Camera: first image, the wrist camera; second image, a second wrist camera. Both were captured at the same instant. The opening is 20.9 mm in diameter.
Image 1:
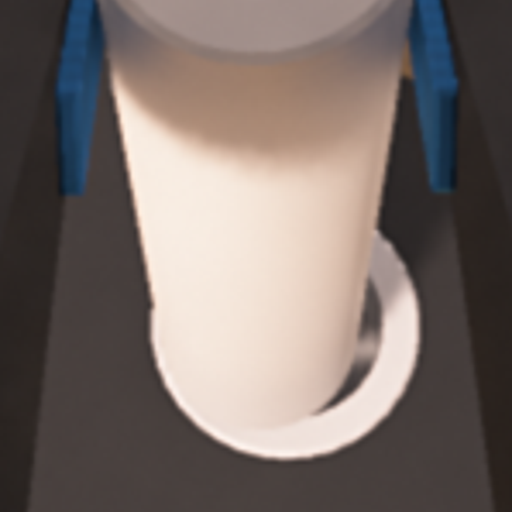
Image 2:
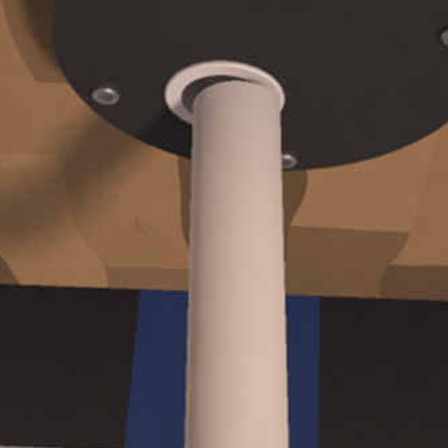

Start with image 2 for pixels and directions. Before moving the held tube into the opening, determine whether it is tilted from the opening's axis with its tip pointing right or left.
Left

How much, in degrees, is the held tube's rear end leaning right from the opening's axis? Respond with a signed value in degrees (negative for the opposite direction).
2.8

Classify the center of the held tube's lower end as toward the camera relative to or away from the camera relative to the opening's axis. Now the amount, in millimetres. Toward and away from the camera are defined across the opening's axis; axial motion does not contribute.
Toward, 2 mm

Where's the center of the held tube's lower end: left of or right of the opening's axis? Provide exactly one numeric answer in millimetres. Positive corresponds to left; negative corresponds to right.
-3

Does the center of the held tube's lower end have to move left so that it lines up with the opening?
Yes
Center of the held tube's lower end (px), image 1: [259, 333]
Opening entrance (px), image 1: [286, 322]
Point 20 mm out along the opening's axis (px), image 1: [298, 277]
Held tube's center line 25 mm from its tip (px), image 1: [258, 276]
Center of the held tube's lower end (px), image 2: [236, 106]
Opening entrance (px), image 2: [224, 100]
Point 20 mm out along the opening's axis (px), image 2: [219, 172]
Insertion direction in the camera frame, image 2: [0.05, -0.89, 0.45]
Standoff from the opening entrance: 3 mm
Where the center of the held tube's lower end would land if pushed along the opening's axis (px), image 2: [237, 96]
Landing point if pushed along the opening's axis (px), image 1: [257, 339]

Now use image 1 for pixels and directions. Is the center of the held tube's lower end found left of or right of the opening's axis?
Left

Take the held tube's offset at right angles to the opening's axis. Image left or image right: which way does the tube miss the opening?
Image left
